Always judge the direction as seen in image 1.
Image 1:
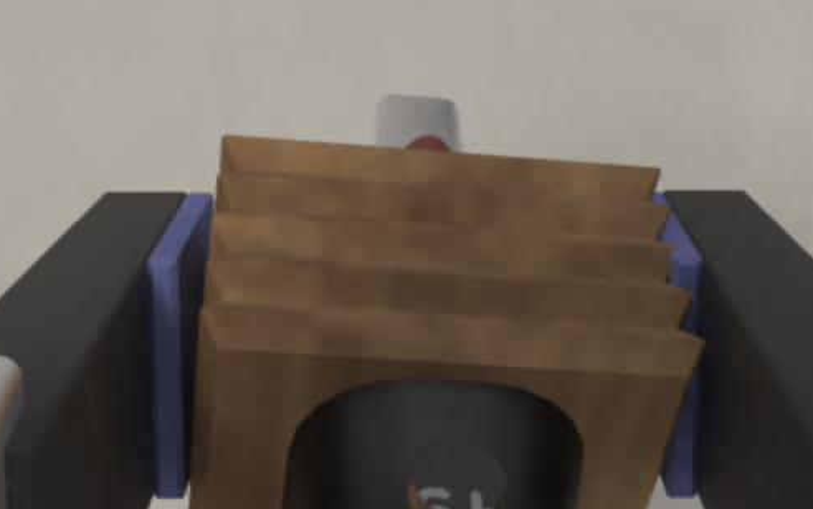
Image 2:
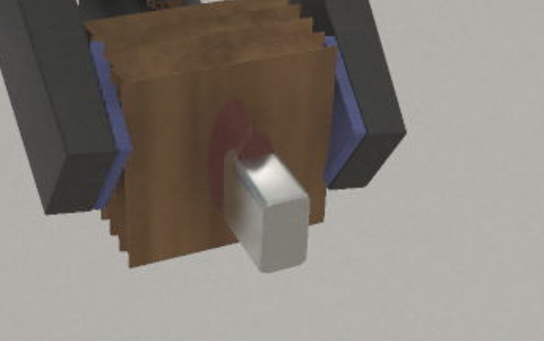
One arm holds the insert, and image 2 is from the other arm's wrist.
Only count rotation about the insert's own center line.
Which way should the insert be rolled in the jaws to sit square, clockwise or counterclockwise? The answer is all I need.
counterclockwise

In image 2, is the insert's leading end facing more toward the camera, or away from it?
toward
